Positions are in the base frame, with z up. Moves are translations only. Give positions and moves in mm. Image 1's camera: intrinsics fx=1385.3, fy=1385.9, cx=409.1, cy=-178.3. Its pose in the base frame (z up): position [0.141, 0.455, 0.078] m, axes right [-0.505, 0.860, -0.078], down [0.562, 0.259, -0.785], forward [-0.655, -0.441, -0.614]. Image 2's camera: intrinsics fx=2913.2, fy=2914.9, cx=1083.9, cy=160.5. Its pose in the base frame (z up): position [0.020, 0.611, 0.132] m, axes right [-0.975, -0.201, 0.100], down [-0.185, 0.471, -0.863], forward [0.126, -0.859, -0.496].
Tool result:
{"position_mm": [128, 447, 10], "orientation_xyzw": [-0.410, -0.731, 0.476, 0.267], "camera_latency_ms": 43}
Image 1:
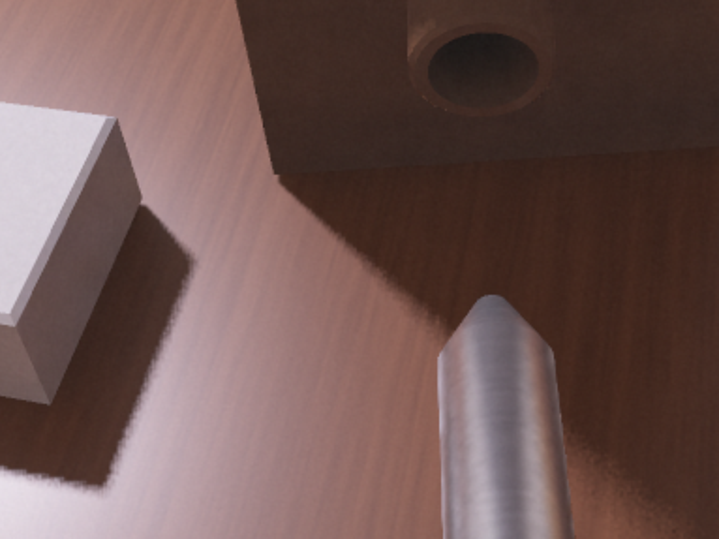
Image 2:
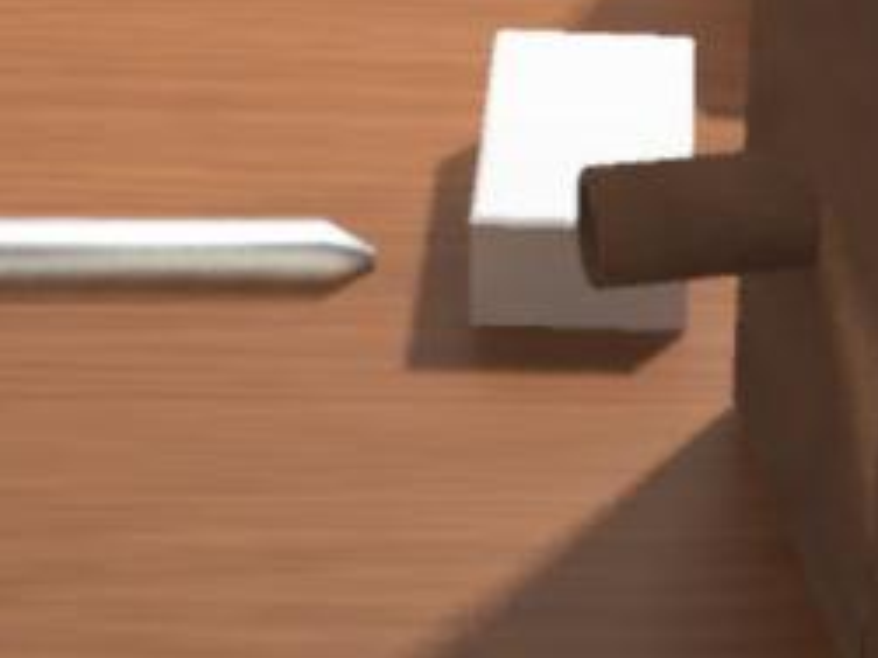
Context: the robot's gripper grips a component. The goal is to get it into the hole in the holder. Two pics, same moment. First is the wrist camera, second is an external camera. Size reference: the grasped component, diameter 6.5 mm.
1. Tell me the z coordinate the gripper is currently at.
10 mm
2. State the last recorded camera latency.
43 ms
